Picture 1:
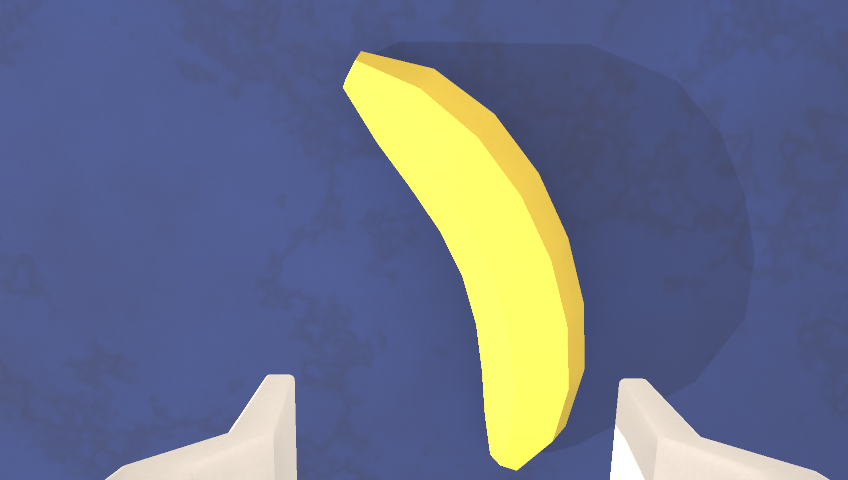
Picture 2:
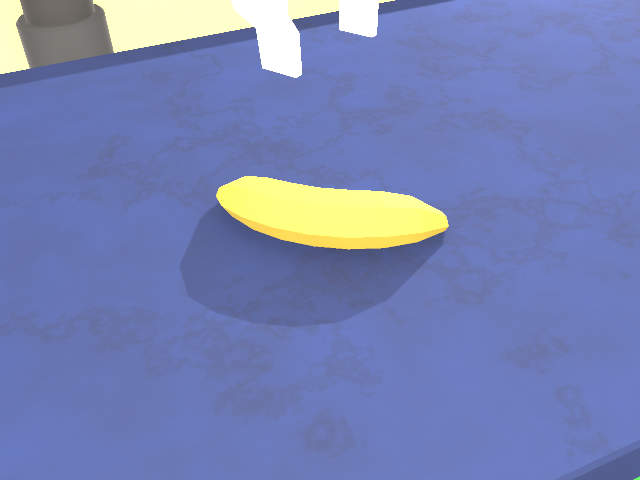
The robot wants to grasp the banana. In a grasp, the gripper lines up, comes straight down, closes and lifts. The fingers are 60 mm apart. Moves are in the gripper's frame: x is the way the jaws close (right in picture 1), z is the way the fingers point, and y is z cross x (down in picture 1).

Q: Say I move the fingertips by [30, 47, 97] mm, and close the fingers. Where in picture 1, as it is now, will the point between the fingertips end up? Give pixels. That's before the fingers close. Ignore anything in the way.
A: [521, 417]

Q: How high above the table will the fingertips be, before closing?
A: 9 mm

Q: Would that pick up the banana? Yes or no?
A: Yes

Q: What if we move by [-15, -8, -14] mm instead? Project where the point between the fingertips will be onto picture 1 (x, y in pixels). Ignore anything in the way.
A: [371, 428]

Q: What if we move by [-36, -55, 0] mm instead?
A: [252, 133]

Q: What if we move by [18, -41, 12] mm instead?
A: [550, 207]
